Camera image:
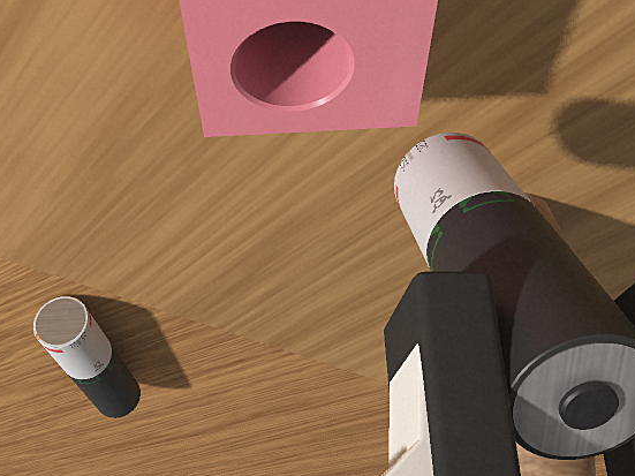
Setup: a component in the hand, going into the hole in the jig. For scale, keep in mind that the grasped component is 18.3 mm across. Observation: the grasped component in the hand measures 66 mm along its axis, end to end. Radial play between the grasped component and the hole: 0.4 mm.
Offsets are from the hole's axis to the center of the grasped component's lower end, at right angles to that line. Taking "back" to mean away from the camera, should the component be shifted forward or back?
forward
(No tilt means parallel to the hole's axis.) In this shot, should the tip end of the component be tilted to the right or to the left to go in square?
It should be tilted to the right.
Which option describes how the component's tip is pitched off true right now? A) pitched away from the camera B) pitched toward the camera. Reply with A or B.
A
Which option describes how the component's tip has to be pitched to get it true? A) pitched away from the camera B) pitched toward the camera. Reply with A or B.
B
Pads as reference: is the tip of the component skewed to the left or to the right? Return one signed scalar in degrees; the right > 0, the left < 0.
0
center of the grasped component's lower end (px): [443, 179]
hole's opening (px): [291, 69]
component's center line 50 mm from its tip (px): [539, 330]
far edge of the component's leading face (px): [449, 222]
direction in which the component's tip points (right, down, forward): [0.00, -0.52, 0.85]
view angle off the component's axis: 28°
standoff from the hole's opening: 6.1 mm
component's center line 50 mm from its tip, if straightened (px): [479, 442]
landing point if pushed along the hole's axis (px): [440, 153]
